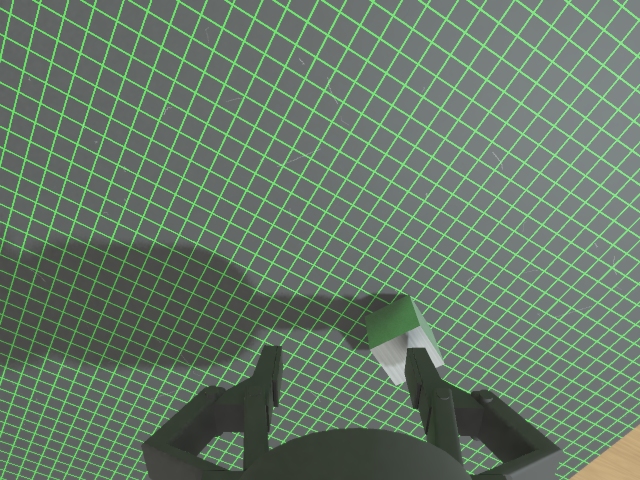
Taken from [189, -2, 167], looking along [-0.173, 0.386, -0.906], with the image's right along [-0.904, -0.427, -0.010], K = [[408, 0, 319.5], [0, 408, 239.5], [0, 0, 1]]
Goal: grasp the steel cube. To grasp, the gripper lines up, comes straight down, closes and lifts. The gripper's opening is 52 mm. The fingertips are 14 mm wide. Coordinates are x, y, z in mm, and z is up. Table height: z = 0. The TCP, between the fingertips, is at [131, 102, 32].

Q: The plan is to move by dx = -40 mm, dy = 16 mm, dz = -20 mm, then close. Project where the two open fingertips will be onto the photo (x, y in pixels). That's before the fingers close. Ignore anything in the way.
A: [346, 380] and [450, 382]

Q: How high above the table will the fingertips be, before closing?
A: 12 mm

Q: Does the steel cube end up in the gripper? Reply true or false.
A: false
